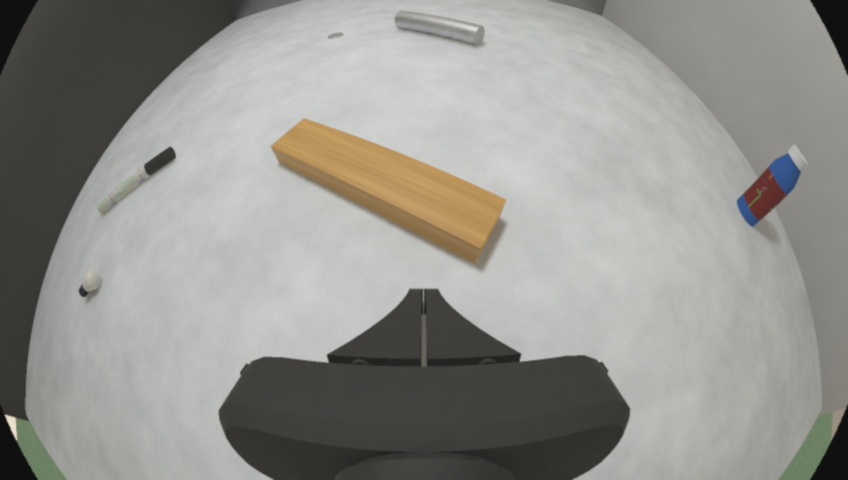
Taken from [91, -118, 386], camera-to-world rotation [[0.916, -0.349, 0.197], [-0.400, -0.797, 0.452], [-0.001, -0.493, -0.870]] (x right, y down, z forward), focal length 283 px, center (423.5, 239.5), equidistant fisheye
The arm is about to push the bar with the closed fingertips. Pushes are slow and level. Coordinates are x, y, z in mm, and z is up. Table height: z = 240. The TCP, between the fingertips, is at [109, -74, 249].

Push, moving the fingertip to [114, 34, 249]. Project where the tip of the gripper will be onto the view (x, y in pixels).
[369, 153]

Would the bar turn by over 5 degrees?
Yes.

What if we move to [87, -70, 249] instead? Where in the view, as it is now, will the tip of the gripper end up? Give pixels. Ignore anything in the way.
[380, 300]

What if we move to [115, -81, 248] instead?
[438, 300]

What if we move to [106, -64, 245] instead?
[409, 281]

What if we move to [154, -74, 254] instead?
[500, 256]

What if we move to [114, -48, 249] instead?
[412, 246]

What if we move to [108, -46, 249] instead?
[400, 247]
